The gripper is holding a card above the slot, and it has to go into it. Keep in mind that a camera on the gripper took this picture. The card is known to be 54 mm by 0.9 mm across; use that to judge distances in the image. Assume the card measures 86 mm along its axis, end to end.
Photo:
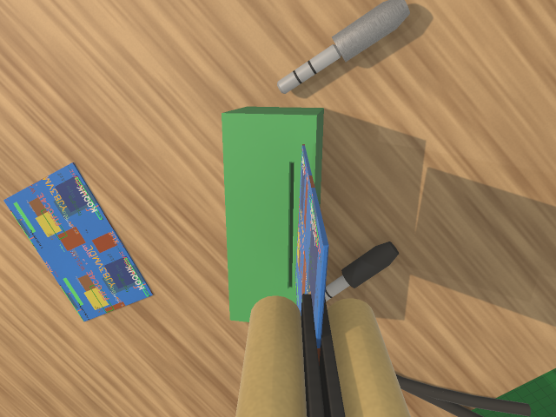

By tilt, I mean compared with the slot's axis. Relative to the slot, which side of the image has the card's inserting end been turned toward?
Left
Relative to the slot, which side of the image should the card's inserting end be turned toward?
Right
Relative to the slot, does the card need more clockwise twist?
No.
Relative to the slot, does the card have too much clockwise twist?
Yes.
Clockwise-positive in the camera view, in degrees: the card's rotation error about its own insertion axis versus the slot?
2°
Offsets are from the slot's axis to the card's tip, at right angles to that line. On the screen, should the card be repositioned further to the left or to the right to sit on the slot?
It should be repositioned further to the left.
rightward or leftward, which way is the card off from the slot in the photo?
rightward
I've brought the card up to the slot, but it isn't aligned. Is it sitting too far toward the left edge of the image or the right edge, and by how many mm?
The right edge, 0.8 mm
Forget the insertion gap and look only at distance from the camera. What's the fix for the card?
Move it away from the camera.
